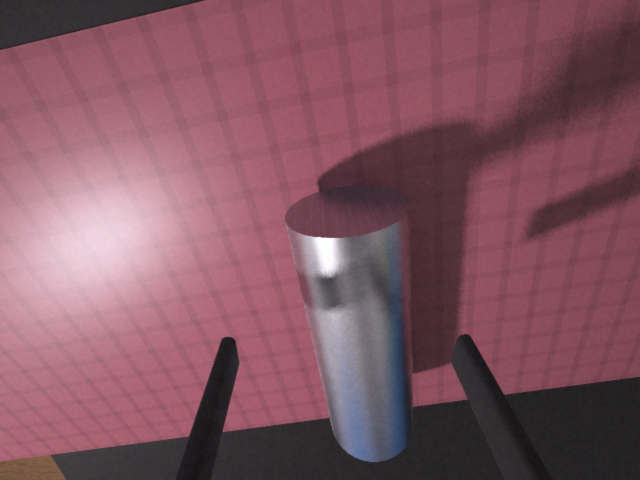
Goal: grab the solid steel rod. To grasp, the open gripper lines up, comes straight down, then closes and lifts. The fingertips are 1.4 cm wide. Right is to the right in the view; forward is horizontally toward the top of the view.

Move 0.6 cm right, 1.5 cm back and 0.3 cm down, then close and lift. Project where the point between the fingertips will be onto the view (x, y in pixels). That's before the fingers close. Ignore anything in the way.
[359, 373]

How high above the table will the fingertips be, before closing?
4.0 cm

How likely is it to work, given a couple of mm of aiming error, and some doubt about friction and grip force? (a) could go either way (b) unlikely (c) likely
b

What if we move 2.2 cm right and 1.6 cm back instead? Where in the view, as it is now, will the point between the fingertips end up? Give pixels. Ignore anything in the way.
[407, 380]

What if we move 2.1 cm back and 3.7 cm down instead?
[337, 318]

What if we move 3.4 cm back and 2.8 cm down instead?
[337, 355]

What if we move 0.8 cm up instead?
[348, 371]

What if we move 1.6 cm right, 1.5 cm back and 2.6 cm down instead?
[378, 326]

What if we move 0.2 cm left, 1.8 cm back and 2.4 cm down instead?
[335, 335]

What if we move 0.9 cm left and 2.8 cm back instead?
[317, 404]
